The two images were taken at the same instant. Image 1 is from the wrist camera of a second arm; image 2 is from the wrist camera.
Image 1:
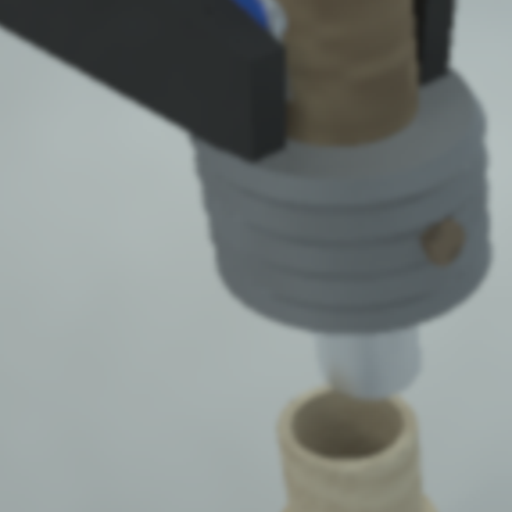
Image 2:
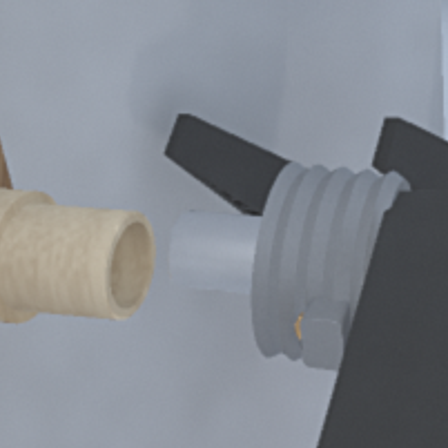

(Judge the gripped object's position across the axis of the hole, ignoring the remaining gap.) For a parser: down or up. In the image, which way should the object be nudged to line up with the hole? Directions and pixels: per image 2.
down
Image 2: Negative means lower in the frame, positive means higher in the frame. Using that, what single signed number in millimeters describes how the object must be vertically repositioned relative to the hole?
-3.4 mm
